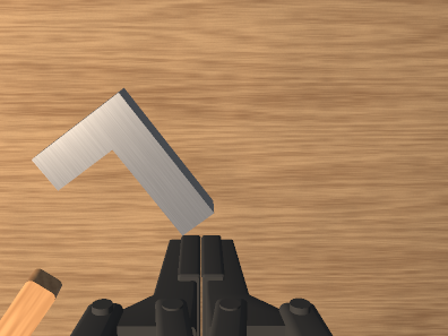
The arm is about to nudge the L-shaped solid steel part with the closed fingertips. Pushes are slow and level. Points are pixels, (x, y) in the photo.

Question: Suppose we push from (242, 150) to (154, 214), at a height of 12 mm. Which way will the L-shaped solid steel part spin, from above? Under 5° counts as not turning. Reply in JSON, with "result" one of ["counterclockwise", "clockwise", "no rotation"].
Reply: {"result": "clockwise"}
